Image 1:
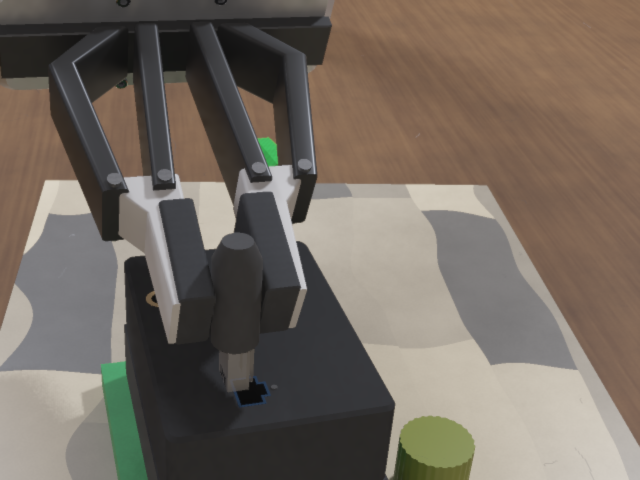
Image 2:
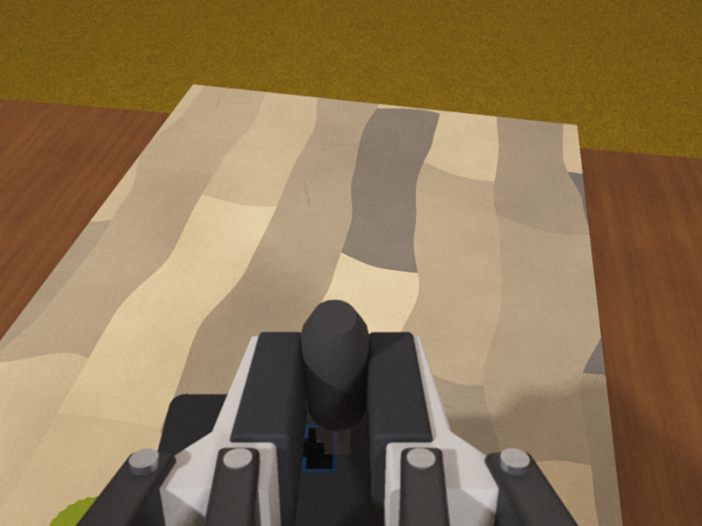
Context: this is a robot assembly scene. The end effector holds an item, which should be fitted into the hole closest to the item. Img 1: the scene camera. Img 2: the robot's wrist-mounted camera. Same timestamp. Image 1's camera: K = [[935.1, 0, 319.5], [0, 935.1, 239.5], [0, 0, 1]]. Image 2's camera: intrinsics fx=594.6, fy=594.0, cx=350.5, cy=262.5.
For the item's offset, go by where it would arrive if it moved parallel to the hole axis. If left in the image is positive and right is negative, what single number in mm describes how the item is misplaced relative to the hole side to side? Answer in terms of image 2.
-5.0 mm
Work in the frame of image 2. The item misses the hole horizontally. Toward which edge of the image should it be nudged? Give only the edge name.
left
